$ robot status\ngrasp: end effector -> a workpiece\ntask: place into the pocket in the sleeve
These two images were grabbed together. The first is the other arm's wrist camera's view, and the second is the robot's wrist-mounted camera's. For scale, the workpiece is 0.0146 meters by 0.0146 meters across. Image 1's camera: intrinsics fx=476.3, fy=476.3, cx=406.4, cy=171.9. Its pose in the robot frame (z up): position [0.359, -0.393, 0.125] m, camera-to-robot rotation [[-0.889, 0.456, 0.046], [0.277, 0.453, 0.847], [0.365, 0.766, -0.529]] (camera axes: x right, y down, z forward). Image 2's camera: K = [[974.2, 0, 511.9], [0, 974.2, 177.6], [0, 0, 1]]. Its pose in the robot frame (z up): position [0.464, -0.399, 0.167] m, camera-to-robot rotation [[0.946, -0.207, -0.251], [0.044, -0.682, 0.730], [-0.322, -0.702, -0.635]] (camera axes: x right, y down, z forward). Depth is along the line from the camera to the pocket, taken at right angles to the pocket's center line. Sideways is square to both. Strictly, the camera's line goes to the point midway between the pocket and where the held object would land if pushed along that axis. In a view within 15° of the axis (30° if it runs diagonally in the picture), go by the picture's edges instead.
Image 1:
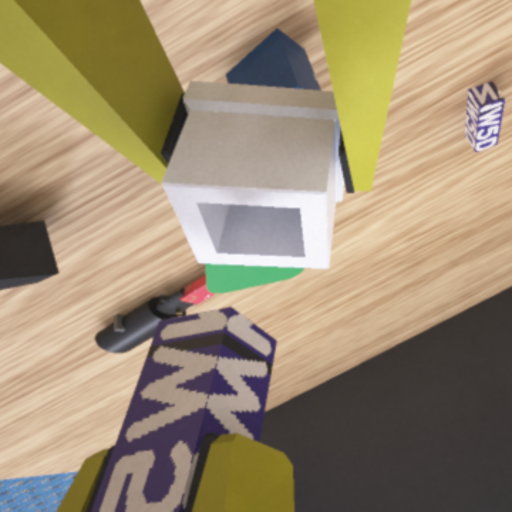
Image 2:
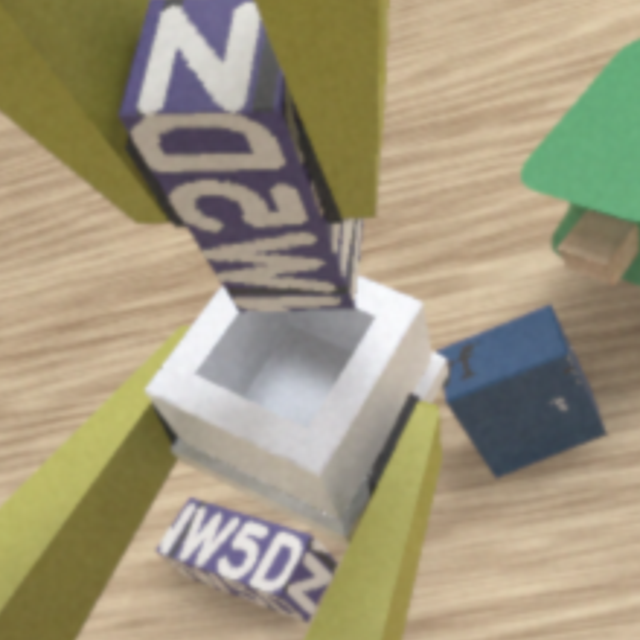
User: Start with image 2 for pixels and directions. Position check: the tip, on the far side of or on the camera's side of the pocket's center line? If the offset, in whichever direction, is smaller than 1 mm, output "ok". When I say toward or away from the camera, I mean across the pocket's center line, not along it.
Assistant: ok
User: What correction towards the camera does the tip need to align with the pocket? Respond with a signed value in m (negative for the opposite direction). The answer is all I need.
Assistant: 0.0004
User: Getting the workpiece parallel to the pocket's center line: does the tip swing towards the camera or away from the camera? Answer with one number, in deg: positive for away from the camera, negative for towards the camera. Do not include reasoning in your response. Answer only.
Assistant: -2
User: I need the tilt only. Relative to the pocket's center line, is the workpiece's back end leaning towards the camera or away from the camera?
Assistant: Towards
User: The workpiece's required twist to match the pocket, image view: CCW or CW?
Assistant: CW
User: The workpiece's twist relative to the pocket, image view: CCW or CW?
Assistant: CCW
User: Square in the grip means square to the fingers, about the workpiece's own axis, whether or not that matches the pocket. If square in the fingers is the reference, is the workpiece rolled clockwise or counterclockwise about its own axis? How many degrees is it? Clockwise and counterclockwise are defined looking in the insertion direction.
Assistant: 0°
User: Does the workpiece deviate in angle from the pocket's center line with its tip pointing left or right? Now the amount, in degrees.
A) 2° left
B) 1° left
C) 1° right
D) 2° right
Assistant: D
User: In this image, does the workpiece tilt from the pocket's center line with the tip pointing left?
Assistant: No
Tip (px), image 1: [220, 329]
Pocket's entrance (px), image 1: [255, 232]
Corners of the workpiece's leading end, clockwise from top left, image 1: [159, 319], [231, 305], [277, 339], [211, 350]
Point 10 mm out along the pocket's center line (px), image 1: [245, 278]
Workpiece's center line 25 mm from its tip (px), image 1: [177, 495]
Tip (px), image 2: [303, 259]
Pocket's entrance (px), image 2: [287, 344]
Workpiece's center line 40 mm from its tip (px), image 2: [213, 53]
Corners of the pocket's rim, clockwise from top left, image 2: [268, 269], [377, 316], [307, 428], [193, 374]
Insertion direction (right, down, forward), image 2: [0.01, 0.59, 0.80]
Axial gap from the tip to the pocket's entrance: 0.0177 m
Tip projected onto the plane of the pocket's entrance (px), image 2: [326, 325]
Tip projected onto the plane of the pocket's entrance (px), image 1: [241, 244]
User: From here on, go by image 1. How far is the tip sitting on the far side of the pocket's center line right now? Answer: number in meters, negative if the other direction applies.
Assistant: 0.0056
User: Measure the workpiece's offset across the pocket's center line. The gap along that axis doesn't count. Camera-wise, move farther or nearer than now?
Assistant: Nearer
